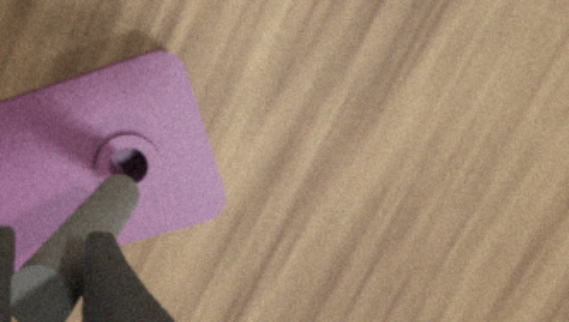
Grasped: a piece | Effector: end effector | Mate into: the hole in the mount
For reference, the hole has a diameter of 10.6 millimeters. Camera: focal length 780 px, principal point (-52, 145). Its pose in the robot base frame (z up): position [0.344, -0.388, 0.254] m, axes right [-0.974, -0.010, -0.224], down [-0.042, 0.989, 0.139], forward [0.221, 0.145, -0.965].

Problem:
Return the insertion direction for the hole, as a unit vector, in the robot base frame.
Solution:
[0.00, 0.00, -1.00]

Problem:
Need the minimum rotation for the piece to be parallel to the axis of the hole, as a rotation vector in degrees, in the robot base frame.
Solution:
[-1, -7, 0]

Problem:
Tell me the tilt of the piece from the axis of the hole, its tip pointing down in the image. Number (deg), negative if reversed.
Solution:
+1

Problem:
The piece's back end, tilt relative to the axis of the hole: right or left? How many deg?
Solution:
Left, 7°

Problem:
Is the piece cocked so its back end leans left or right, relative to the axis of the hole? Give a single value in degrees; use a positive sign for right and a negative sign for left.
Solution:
-7

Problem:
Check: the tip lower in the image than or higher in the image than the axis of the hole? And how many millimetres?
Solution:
Lower, 2.7 mm

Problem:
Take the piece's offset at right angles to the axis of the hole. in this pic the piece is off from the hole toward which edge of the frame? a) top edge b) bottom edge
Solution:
b

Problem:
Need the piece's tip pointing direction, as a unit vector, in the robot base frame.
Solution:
[-0.12, 0.01, -0.99]

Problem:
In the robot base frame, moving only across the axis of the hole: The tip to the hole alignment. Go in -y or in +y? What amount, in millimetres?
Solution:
-y, 2.7 mm

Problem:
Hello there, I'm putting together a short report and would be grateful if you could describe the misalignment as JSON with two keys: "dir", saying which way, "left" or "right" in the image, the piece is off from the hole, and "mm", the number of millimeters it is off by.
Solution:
{"dir": "left", "mm": 2.2}

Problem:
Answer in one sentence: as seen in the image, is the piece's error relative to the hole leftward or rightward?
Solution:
Its error is leftward.
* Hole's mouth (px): (128, 166)
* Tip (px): (118, 194)
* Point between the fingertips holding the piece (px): (48, 278)
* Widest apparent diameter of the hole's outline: 39 px
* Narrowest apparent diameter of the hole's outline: 38 px
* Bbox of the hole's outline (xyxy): [109, 147, 148, 185]
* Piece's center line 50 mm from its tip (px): (81, 243)
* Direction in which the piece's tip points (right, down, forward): [0.34, -0.12, 0.93]
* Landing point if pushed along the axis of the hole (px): (120, 175)
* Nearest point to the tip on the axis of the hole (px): (128, 183)
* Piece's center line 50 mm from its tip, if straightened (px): (114, 248)
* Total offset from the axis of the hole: 3.5 mm
